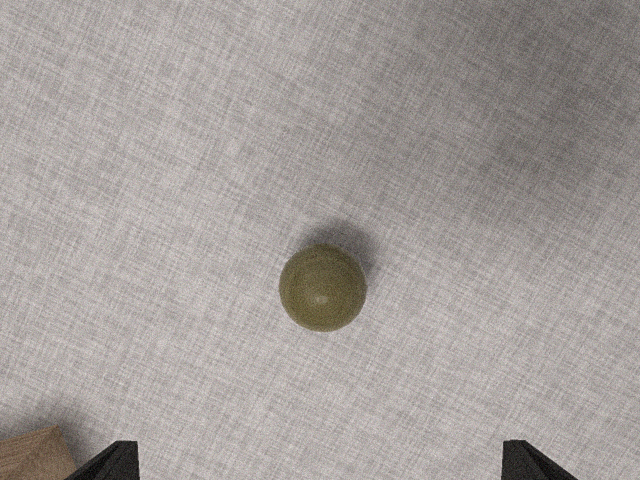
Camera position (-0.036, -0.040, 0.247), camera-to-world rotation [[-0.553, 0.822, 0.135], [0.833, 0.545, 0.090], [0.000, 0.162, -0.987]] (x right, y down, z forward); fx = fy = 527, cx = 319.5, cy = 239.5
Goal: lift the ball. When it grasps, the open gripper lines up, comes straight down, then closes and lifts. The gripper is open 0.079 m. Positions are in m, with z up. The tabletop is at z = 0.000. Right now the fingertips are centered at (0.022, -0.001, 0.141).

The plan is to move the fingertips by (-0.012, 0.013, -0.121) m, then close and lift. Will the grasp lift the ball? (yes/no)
yes

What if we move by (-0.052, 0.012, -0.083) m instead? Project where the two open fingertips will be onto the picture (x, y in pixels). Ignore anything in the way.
(319, 246) and (536, 246)

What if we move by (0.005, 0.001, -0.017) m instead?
(156, 453) and (470, 453)
